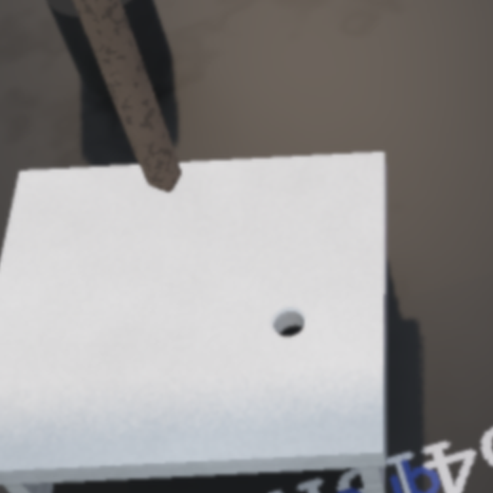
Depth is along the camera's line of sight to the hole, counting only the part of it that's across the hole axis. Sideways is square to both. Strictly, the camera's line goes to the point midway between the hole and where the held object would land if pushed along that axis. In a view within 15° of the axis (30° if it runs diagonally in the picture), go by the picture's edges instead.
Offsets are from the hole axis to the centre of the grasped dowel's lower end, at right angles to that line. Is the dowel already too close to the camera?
Yes
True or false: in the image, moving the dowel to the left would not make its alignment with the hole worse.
False
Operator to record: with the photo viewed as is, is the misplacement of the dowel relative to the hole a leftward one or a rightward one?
Leftward
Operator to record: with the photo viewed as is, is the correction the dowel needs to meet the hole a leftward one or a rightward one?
Rightward
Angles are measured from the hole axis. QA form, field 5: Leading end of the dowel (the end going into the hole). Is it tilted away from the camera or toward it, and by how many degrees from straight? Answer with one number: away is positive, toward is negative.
-2°
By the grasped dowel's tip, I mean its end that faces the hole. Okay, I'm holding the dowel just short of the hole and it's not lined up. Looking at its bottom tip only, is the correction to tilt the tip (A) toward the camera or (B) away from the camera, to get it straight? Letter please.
B
